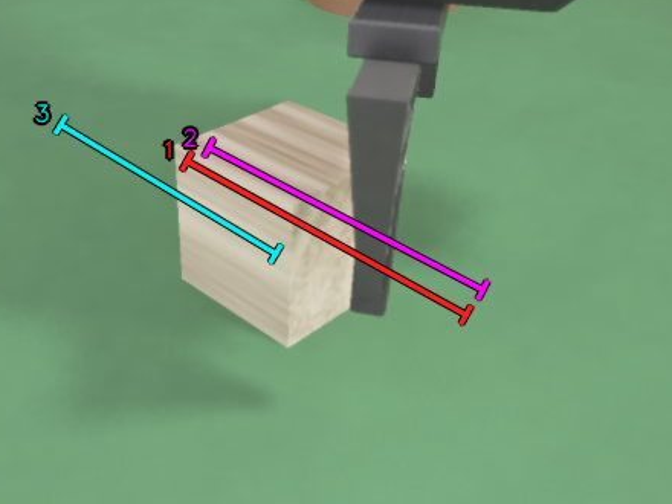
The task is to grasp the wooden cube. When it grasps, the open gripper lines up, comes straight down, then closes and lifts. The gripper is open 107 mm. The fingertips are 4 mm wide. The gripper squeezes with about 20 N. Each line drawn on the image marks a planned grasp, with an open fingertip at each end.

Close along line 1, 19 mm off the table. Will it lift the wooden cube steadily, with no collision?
Yes
